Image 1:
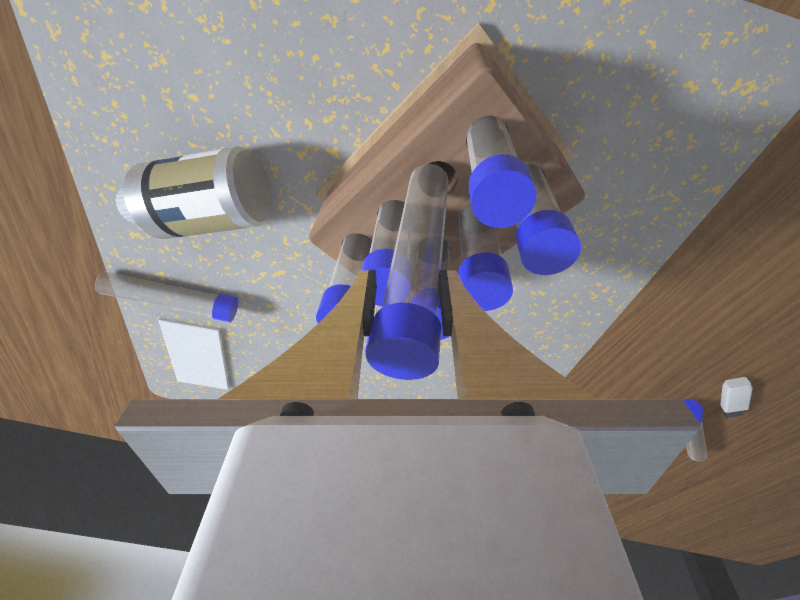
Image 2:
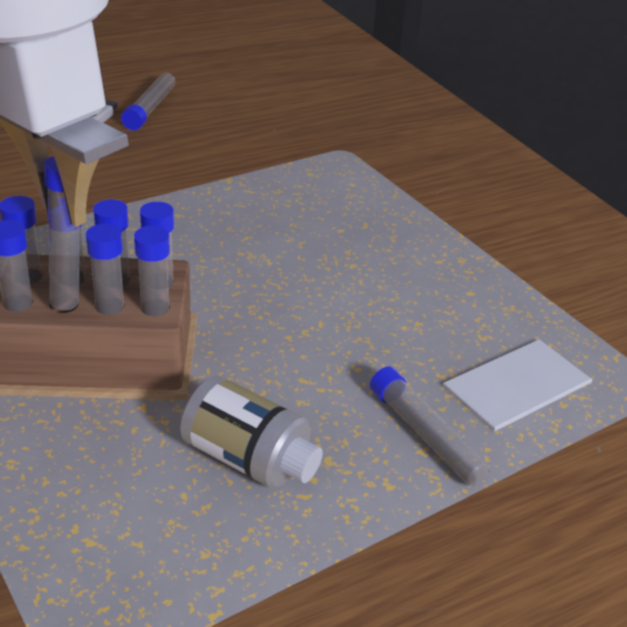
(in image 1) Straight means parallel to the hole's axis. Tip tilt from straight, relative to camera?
4° toward the camera.

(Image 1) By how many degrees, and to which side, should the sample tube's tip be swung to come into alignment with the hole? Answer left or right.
4 degrees, left

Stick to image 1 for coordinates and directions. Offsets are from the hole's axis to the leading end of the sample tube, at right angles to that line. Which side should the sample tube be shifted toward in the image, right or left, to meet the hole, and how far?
Right, 3 mm

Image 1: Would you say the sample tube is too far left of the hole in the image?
Yes

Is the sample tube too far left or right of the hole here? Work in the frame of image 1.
left

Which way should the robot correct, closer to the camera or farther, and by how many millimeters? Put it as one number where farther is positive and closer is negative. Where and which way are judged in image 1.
+2 mm

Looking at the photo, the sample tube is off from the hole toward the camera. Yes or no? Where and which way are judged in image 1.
Yes
